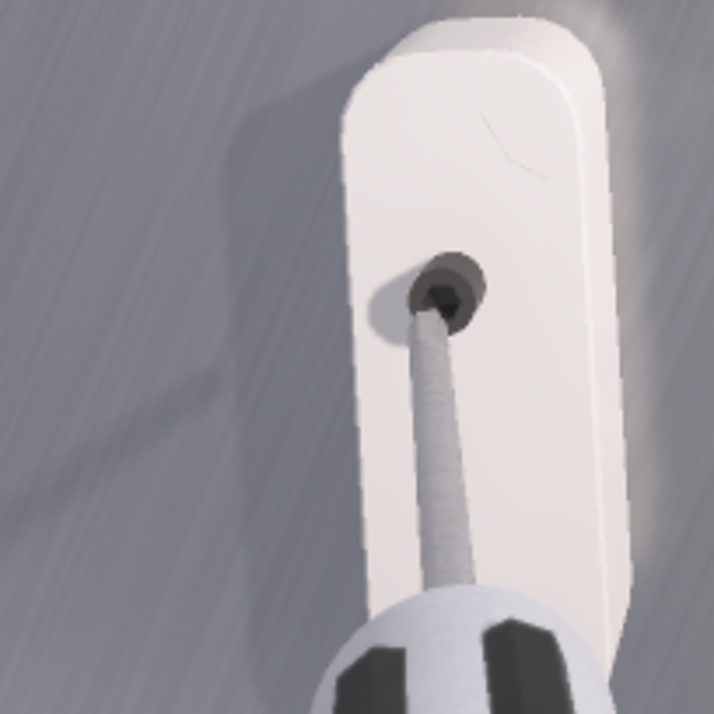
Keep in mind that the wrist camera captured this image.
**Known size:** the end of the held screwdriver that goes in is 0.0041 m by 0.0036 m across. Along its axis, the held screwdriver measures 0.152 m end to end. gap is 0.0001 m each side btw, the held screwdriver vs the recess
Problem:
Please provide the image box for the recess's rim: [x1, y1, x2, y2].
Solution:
[423, 284, 460, 319]
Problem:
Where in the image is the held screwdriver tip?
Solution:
(427, 327)
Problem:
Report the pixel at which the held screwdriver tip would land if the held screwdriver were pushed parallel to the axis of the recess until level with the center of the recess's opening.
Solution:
(442, 302)
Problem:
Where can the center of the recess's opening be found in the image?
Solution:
(441, 302)
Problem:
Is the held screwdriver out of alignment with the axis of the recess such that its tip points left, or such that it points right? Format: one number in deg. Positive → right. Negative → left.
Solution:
-14
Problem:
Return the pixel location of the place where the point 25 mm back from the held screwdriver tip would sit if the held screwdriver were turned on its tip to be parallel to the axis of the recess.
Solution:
(370, 416)
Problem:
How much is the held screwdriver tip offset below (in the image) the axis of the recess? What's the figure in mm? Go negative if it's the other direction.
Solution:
0.0
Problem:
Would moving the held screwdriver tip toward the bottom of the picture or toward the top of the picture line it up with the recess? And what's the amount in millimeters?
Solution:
0.0 mm
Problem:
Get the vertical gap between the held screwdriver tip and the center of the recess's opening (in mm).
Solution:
7.9 mm
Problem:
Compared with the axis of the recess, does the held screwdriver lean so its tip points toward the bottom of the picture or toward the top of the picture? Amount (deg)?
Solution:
down, 1°
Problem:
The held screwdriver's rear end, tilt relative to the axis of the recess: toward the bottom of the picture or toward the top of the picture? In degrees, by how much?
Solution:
up, 1°
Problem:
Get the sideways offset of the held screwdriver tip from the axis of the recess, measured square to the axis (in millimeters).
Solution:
0.1 mm
